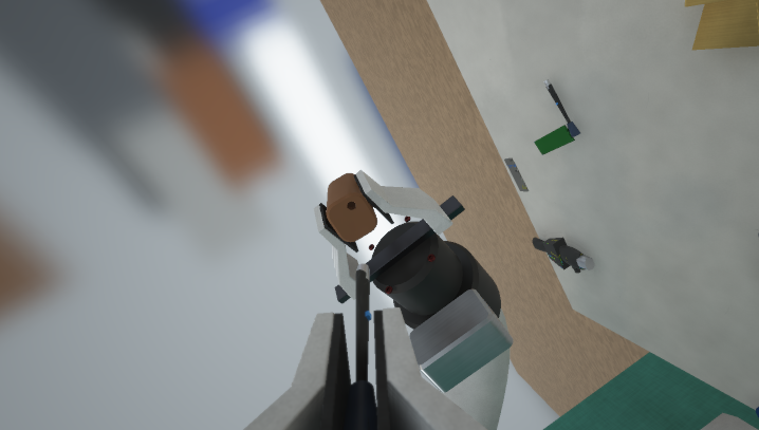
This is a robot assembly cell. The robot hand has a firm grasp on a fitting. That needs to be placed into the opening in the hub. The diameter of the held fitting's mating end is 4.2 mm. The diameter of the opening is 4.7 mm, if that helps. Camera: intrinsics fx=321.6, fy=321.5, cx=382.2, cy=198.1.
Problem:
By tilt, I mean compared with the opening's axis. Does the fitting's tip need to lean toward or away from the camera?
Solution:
It needs to lean away from the camera.
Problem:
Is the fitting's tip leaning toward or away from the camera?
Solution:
It's leaning toward the camera.
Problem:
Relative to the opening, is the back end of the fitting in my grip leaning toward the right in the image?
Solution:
No
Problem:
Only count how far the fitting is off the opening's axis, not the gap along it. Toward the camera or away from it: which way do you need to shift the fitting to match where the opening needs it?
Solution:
Toward
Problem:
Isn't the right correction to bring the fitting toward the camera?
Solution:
Yes
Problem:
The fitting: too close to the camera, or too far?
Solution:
Too far
